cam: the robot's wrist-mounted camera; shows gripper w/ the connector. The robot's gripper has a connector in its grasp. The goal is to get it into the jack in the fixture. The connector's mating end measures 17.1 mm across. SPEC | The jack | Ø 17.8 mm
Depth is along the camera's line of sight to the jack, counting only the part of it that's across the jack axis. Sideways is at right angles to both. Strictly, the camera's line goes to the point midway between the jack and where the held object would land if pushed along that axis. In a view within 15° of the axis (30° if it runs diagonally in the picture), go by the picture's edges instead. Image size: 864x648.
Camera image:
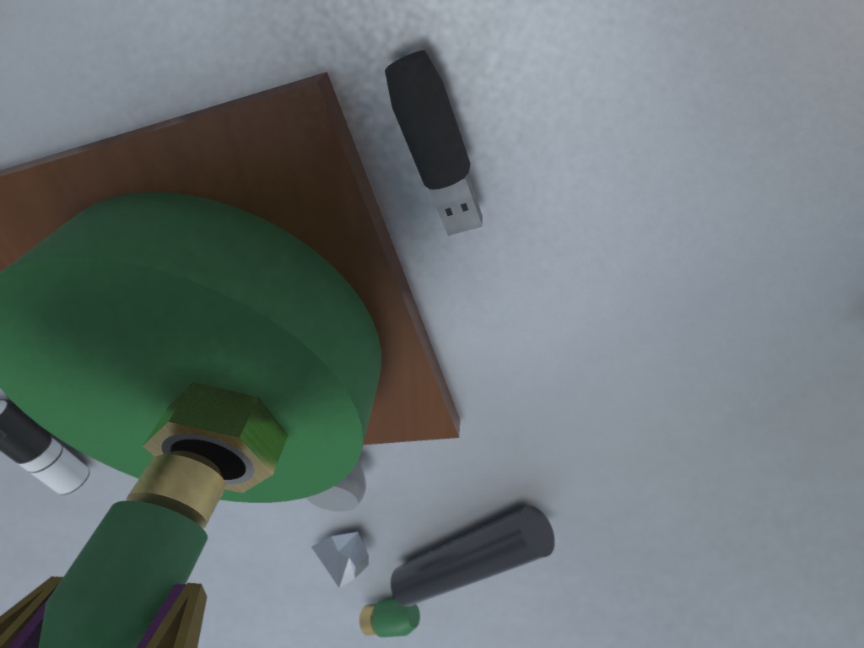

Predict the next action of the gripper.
Shift the connector 2 mm right. Then push it straight in.

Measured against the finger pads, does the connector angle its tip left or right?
Right

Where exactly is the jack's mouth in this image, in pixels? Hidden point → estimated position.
(208, 460)

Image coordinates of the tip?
(194, 465)

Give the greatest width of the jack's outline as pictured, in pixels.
79

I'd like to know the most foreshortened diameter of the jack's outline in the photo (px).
35

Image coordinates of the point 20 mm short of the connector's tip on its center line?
(143, 554)

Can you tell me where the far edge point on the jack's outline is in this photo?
(200, 475)

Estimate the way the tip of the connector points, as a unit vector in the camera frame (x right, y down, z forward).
[0.14, -0.67, 0.73]

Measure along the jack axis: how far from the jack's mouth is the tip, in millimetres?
2 mm

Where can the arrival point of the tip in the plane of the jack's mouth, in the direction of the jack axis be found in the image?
(198, 456)

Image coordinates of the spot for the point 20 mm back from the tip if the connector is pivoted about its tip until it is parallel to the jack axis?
(146, 554)
